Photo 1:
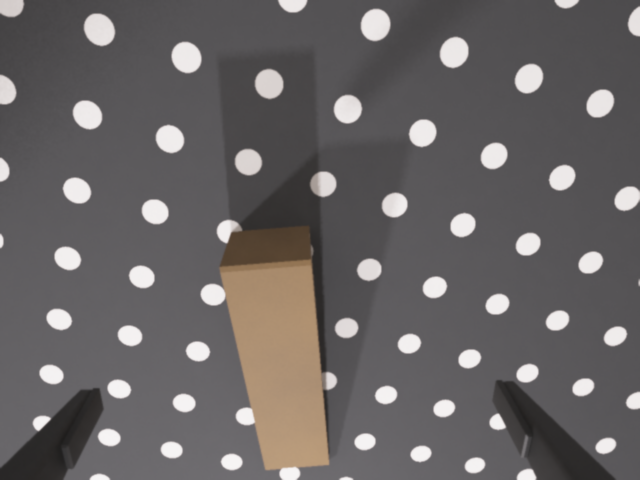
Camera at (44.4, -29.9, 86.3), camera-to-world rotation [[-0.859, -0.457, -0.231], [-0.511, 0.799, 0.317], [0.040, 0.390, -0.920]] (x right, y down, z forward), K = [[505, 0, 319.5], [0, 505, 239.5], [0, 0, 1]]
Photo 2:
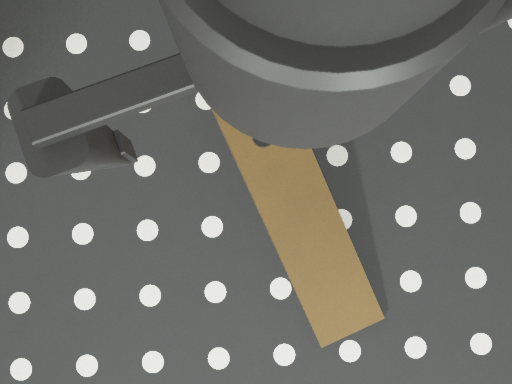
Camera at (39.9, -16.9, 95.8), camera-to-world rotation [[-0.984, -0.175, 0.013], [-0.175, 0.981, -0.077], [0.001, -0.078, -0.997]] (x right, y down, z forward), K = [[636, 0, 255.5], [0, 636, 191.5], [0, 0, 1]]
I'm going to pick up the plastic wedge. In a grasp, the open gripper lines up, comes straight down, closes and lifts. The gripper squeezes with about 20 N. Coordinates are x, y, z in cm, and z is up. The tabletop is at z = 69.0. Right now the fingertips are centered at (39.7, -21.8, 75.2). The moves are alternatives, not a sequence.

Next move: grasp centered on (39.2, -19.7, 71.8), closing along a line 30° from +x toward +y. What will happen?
The fingers miss it, and close on air.

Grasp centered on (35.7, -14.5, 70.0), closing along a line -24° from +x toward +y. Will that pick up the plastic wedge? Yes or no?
No

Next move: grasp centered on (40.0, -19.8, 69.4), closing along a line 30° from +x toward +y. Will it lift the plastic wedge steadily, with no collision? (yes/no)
yes

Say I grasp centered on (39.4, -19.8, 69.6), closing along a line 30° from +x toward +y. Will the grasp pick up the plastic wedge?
Yes

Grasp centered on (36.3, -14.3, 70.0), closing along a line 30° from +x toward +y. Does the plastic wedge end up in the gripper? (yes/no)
no

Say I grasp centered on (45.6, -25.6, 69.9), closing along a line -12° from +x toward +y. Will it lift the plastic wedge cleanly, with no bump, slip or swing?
No

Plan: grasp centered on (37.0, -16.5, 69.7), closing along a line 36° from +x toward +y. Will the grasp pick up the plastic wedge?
Yes.

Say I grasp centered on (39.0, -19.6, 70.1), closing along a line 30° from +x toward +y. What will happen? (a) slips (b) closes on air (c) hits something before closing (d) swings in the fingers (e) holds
e

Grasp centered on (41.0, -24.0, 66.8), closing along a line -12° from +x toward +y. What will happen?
A finger hits the table on the way in.

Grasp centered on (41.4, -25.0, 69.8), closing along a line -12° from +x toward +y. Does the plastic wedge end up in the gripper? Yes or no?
No
